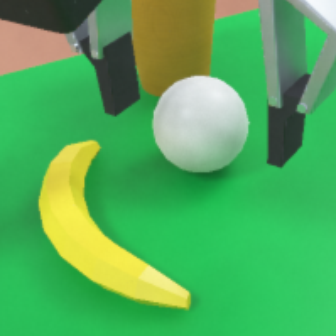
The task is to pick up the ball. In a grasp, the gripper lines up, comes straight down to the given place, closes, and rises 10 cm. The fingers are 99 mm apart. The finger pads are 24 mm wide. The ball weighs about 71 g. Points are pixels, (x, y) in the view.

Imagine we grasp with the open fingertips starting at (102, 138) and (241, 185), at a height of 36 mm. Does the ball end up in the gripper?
No.
